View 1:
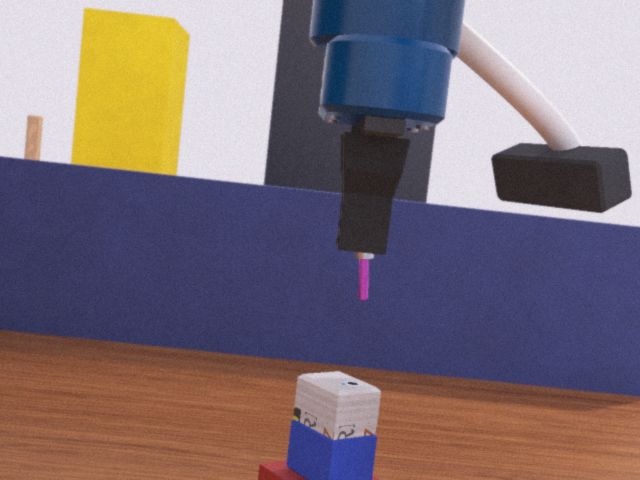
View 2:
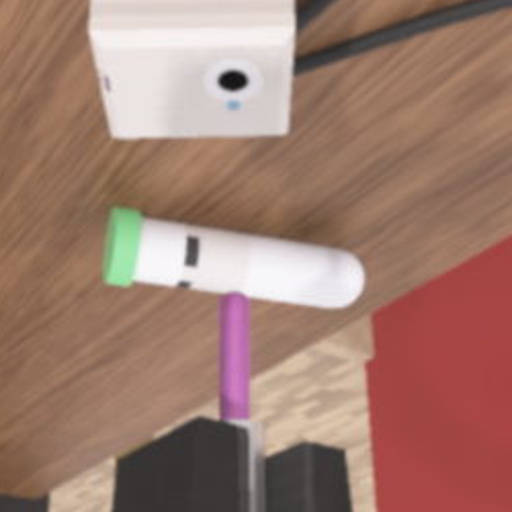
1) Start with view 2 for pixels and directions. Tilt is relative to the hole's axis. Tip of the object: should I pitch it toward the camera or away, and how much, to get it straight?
Away, 7°
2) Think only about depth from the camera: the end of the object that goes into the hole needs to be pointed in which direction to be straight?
Away from the camera
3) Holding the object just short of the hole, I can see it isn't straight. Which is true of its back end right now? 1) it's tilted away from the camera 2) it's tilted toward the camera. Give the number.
1
